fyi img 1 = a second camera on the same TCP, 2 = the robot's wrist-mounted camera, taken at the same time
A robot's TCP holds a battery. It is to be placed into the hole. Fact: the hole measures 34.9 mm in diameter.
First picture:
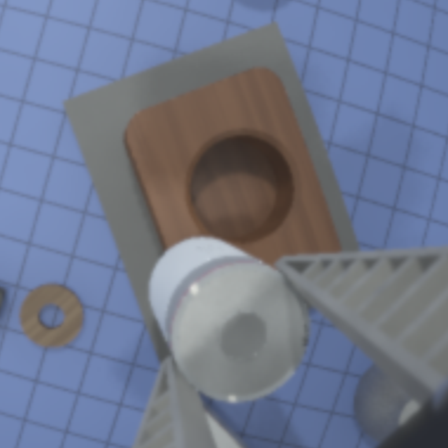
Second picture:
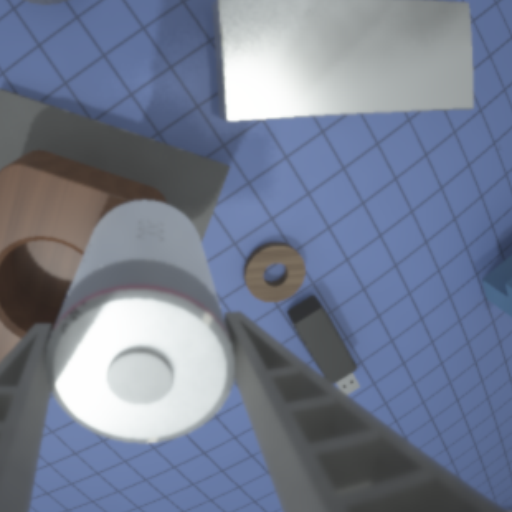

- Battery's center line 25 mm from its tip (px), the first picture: [215, 304]
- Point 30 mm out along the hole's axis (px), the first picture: [266, 190]
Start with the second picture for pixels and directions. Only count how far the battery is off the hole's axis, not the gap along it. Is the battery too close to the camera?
Yes.
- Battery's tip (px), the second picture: [145, 255]
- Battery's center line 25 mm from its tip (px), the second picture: [143, 290]
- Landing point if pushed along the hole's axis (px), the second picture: [145, 251]
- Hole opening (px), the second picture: [46, 295]
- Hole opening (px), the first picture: [244, 189]
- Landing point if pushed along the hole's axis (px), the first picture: [199, 288]
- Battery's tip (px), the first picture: [201, 289]
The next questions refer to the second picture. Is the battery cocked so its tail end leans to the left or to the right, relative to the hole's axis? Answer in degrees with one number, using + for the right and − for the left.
0
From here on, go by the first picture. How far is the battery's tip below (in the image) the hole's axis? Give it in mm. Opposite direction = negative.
+31.3
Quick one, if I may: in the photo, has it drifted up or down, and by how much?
Down, 31.3 mm
